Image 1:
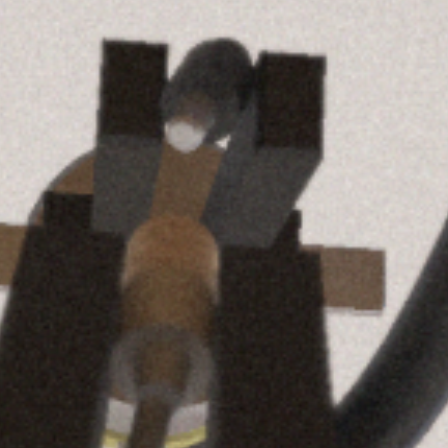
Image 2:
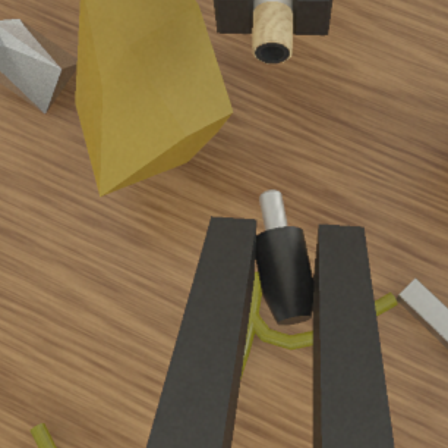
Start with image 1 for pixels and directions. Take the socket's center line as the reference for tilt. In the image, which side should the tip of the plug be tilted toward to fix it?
Right
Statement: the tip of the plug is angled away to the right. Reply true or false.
false
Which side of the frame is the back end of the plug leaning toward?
Right
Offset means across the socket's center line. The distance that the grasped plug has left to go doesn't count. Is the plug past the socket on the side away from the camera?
Yes
